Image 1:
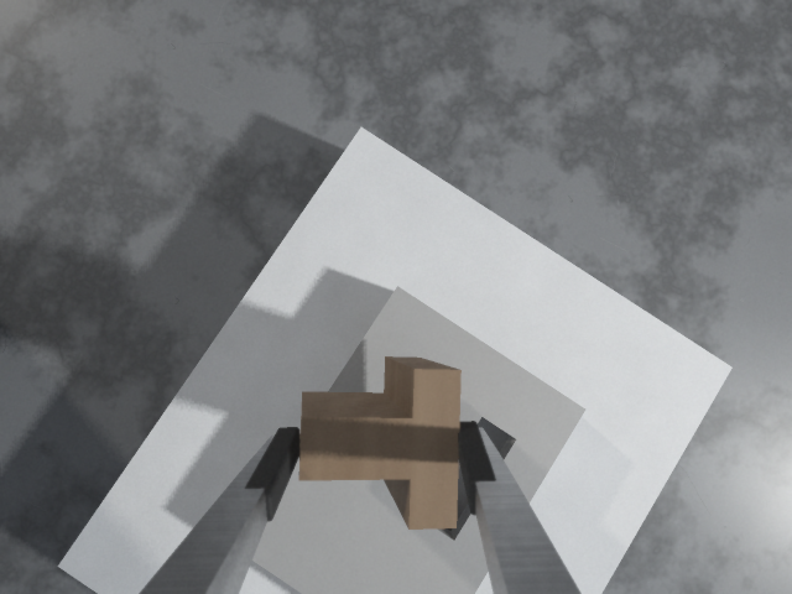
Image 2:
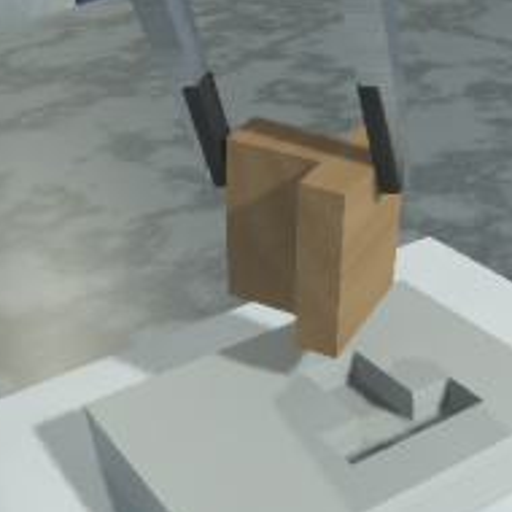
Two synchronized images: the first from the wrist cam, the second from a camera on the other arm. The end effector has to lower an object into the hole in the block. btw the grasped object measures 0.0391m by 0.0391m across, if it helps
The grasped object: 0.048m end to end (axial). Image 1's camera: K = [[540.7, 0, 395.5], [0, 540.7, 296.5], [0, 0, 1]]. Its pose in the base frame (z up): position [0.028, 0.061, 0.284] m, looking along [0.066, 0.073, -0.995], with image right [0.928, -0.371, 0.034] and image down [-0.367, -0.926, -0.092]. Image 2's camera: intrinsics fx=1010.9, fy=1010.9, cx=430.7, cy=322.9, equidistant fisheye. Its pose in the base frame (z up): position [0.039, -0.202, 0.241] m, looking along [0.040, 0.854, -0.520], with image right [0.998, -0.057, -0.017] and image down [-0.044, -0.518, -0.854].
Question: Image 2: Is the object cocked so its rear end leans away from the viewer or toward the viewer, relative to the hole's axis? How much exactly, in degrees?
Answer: 6° toward
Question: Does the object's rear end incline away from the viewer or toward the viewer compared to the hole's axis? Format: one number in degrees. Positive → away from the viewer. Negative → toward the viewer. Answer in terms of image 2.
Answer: -6
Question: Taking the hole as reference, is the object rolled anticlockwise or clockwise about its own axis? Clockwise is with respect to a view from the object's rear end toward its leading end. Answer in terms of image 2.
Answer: anticlockwise
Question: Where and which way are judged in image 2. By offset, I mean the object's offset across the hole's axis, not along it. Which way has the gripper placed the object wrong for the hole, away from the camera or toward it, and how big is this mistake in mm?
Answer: Away from the camera, 27 mm.
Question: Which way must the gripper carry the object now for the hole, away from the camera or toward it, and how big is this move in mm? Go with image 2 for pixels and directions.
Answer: Toward the camera, 27 mm.
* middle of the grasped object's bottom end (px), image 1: [360, 415]
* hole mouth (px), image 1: [436, 457]
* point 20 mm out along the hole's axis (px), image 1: [443, 469]
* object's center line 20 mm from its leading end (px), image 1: [367, 426]
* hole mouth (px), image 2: [372, 394]
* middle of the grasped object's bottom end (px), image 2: [302, 299]
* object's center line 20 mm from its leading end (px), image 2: [303, 238]
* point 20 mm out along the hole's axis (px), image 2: [368, 329]
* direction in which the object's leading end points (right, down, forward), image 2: [-0.10, 0.80, 0.59]
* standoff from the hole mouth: 15 mm
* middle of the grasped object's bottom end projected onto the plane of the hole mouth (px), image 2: [306, 345]
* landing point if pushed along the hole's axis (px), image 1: [362, 409]
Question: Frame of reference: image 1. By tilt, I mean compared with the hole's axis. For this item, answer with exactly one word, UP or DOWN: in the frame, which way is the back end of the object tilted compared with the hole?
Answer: DOWN
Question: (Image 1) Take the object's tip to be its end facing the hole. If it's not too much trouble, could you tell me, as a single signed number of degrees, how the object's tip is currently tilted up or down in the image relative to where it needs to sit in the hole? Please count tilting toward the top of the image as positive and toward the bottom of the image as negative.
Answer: +3°
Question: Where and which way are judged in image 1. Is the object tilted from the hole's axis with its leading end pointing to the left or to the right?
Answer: left
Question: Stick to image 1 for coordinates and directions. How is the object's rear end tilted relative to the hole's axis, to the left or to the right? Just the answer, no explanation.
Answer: right
